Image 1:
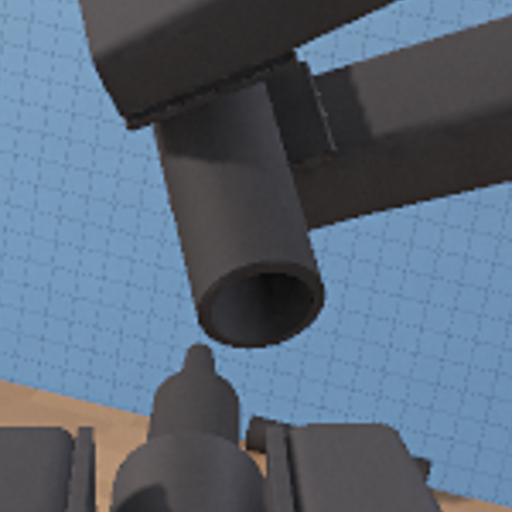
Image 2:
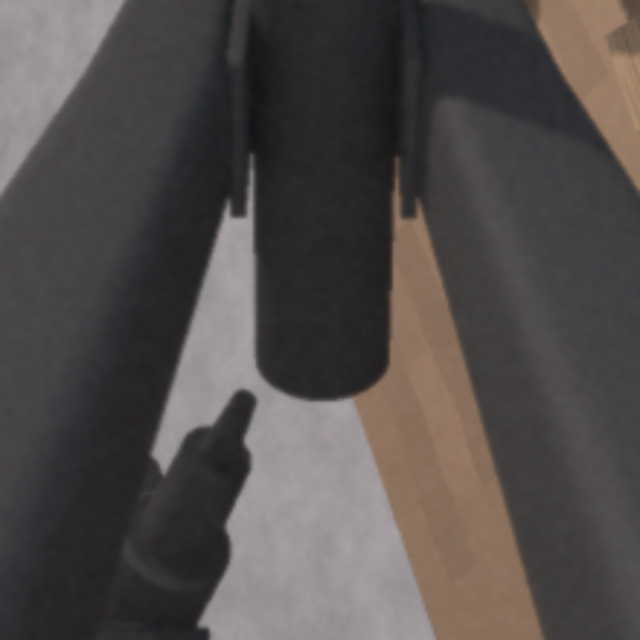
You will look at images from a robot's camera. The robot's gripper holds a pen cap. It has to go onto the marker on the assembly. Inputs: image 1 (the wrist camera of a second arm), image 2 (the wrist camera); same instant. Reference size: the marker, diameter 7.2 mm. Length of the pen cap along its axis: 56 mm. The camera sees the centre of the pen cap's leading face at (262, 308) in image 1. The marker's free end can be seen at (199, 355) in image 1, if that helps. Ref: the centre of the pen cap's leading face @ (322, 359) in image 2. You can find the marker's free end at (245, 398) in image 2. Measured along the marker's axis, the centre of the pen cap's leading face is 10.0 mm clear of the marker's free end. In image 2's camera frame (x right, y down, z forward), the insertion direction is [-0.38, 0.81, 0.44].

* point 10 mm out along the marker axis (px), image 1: (204, 290)
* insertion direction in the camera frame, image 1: [-0.03, 0.54, -0.84]
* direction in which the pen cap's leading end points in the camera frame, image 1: [0.17, 0.76, -0.62]
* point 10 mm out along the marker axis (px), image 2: (287, 315)
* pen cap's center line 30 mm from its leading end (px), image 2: (325, 25)
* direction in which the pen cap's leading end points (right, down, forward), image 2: [-0.02, 0.92, 0.40]
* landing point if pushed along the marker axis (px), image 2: (278, 443)
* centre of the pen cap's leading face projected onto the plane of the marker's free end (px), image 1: (261, 373)
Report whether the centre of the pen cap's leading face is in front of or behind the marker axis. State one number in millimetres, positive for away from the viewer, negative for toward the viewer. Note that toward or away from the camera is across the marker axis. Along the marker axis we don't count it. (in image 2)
-3
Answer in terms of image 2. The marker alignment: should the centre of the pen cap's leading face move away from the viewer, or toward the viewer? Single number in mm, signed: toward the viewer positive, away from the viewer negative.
-3
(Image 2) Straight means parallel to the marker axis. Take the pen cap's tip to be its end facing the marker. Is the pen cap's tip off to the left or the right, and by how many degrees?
The right, 22°
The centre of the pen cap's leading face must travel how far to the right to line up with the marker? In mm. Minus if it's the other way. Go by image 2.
-4
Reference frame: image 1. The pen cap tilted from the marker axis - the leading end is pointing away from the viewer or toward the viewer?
away
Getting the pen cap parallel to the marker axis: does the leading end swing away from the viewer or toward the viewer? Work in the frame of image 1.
toward
